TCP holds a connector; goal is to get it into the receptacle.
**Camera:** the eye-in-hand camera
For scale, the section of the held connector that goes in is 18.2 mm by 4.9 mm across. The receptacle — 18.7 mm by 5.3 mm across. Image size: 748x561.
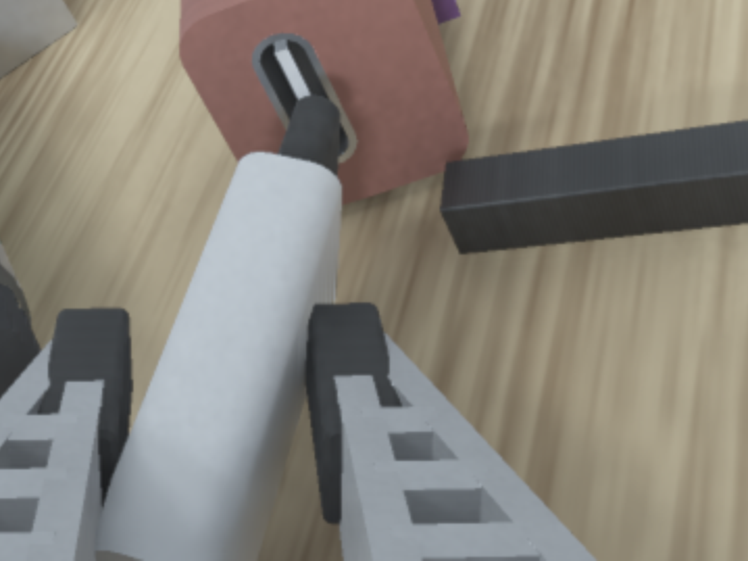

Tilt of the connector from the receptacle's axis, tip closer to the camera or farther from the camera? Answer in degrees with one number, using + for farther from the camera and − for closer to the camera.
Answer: -7

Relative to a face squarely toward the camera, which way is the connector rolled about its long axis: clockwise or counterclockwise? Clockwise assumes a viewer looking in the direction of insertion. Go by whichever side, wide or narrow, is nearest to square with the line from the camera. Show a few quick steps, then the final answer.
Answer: Across its tip, its midline runs from (295, 147) to (339, 156)
Square to the camera, that would run from (296, 144) to (338, 159)
So it's rolled about 11° counterclockwise
Final answer: counterclockwise

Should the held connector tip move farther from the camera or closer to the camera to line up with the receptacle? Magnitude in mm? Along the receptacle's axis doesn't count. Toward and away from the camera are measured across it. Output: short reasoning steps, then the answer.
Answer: Tip at (317, 151), receptacle at (305, 102)
Gap along the axis ≈ 8.2 mm
Pushed straight in, it lands at (311, 105)
Its miss has a component of 3.9 px farther from the camera
Scale that way ≈ 6.86 px/mm
Offset = 3.9 / 6.86 = 0.6 mm
Final answer: closer, 0.6 mm

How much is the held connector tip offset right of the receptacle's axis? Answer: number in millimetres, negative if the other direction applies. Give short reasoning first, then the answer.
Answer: Tip at (317, 151), receptacle at (305, 102)
Gap along the axis ≈ 8.2 mm
Pushed straight in, it lands at (311, 105)
Its miss has a component of 5.8 px right
Scale that way ≈ 8.74 px/mm
Offset = 5.8 / 8.74 = 0.7 mm
Final answer: 0.7

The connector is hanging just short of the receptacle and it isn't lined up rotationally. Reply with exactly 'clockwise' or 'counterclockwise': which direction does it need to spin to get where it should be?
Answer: counterclockwise

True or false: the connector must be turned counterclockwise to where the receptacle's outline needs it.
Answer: True
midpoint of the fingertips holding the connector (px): (218, 348)
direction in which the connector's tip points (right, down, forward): [0.31, -0.68, 0.67]
